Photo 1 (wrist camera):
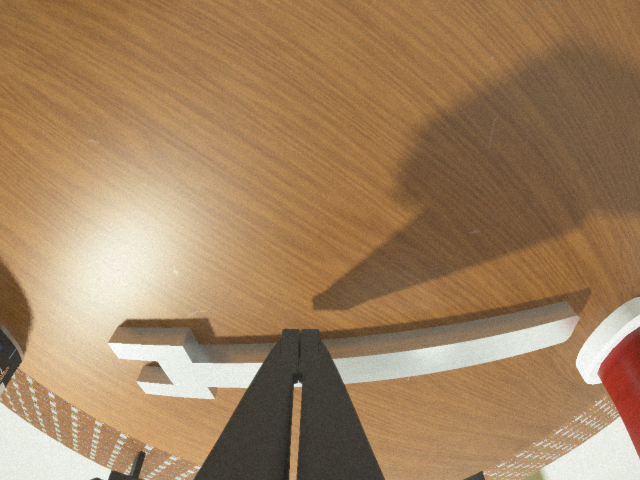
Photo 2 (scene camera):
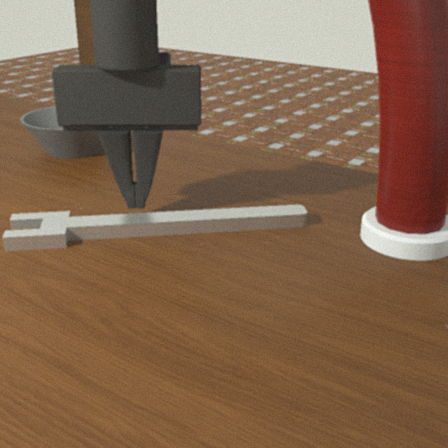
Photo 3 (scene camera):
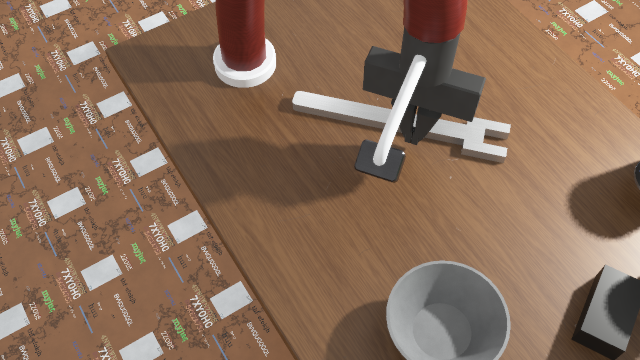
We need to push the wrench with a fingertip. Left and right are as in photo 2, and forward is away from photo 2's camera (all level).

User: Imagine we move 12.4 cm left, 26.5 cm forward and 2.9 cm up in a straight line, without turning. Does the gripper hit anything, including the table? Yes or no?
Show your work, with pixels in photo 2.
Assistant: Path of the gripper's tip: (136, 206) to (71, 114)
Height above the table: 1.3 cm to 4.2 cm
After 18.4 cm, a finger hits the bowl at (77, 120).
Answer: Yes
